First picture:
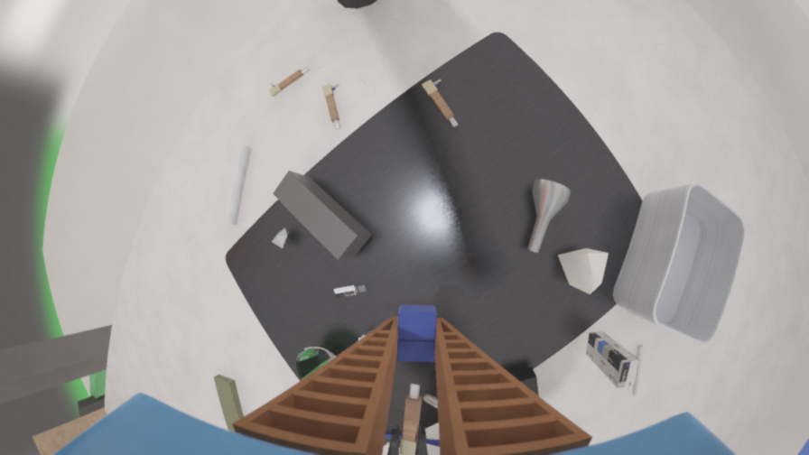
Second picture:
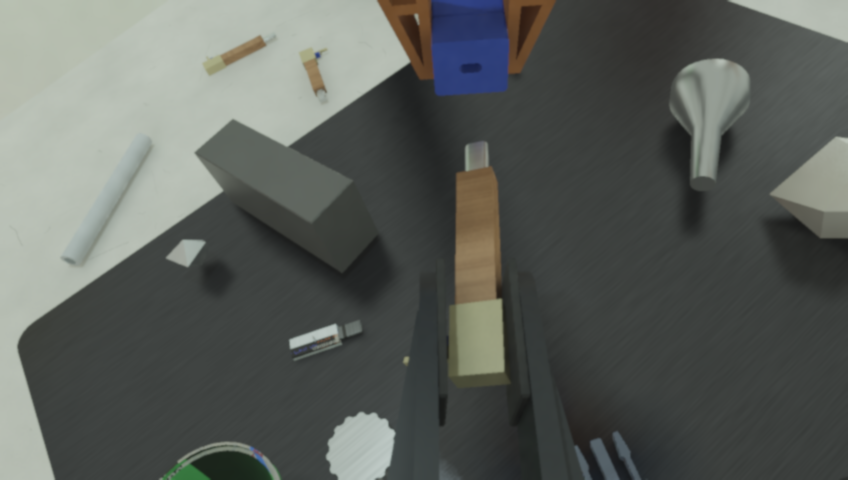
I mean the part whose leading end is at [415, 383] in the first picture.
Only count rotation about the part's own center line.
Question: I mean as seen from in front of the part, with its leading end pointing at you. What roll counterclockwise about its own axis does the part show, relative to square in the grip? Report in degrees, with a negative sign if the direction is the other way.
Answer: -19
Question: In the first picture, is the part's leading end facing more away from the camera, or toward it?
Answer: toward
